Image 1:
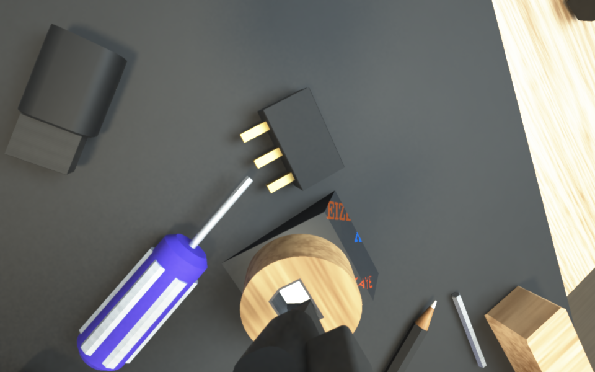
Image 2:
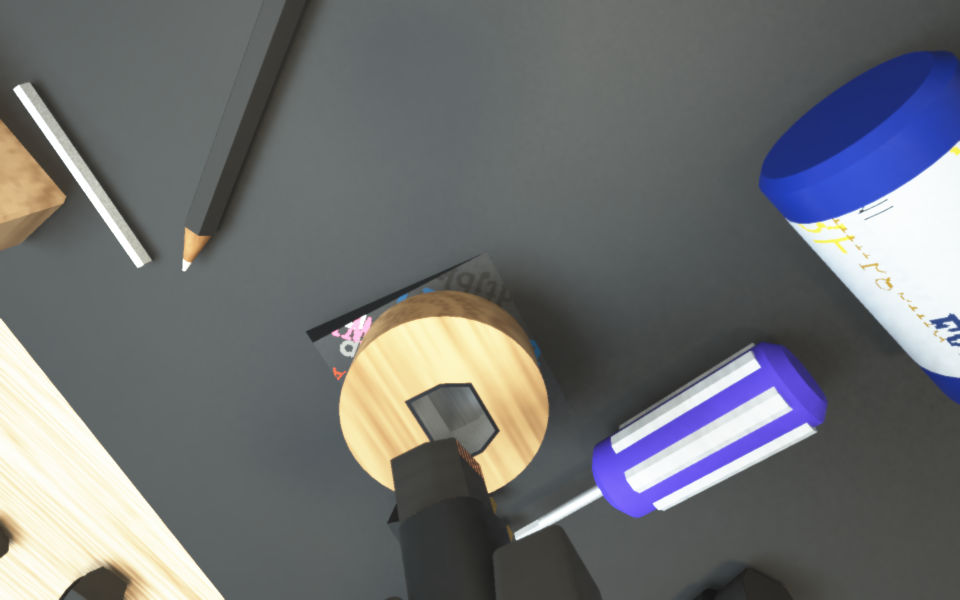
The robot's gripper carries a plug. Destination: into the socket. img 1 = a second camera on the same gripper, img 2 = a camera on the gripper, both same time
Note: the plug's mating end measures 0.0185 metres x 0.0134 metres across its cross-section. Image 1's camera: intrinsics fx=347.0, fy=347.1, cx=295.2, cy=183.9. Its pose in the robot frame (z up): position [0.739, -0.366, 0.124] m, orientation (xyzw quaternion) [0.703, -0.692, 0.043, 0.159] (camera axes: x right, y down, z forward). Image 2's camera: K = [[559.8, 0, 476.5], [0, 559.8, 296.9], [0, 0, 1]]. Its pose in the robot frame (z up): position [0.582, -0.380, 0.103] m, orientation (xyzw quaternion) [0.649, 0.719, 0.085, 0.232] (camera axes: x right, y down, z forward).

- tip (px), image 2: (439, 464)
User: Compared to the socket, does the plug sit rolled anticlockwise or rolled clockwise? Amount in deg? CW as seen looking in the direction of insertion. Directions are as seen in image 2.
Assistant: 0°
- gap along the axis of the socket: 16 mm
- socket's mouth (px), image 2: (456, 421)
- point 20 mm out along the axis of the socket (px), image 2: (455, 472)
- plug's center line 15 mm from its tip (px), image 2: (454, 530)
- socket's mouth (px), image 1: (294, 306)
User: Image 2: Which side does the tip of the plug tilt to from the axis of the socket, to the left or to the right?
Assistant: left
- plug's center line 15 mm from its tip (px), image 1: (297, 348)
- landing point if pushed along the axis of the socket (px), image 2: (441, 425)
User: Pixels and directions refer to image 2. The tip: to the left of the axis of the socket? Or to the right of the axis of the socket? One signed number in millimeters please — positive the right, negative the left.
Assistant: -3
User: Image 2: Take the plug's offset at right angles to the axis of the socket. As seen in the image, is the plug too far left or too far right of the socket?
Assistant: Too far left
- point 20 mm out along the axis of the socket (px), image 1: (296, 343)
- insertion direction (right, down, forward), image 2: [-0.03, -0.31, 0.95]
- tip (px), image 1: (305, 332)
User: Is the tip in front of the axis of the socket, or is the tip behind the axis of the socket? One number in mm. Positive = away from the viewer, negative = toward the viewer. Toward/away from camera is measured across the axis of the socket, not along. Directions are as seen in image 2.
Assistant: 1
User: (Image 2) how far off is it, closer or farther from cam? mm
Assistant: farther, 1 mm
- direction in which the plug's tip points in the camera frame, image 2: [-0.24, -0.63, 0.74]
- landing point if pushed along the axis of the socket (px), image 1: (303, 304)
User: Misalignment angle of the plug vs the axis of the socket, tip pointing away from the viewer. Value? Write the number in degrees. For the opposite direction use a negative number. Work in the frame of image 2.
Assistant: -22
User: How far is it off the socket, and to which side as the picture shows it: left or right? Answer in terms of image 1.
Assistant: 3 mm to the right
